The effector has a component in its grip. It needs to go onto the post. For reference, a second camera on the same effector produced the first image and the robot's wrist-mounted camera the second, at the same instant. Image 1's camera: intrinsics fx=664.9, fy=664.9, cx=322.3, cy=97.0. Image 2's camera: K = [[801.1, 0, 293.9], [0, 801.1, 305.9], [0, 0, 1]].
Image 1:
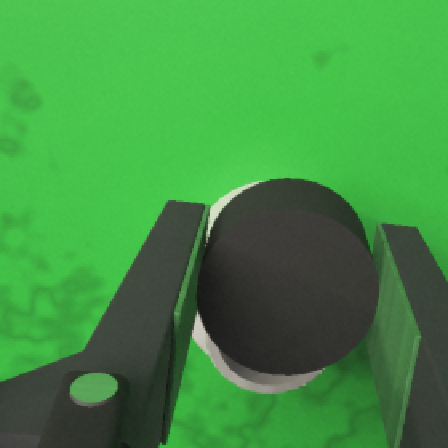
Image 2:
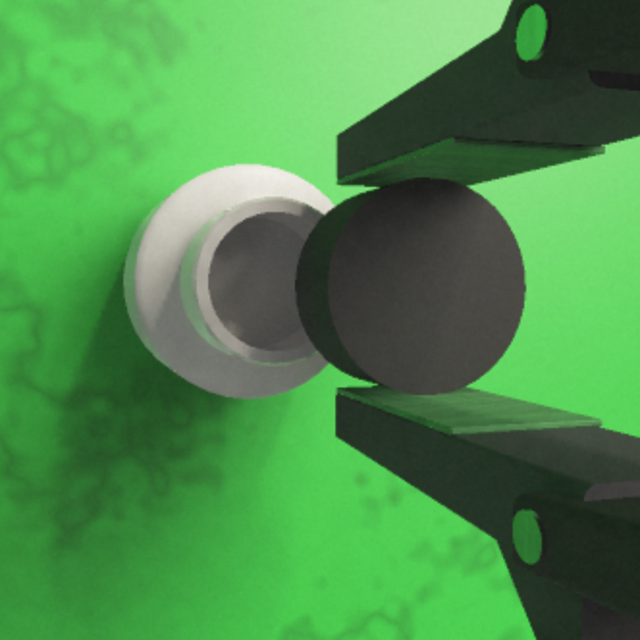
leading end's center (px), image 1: (287,253)
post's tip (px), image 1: (271,337)
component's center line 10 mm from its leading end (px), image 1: (288,278)
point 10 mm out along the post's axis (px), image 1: (271,367)
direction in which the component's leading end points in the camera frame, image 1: [-0.06, -0.22, 0.97]
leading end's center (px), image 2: (386,286)
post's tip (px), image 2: (277,281)
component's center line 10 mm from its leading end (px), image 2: (413,286)
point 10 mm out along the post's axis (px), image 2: (295,281)
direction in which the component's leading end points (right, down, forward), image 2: [-0.29, -0.02, 0.96]
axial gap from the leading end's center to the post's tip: 0.02 cm
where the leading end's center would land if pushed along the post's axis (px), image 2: (386,286)
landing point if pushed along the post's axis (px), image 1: (287,253)

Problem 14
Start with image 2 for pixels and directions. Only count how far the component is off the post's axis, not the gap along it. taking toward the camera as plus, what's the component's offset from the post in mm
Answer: -18.7 mm

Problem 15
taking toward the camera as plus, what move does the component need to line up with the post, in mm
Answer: +18.7 mm

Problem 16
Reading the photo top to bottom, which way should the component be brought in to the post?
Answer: Toward the top

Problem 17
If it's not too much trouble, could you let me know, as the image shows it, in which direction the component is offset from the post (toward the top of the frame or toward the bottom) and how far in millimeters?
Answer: Toward the bottom of the frame, 1.0 mm

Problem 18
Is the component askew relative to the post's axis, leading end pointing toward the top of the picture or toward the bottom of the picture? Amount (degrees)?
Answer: 0°

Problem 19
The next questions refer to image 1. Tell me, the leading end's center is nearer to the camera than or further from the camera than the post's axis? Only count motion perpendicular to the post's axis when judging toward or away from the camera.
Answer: nearer
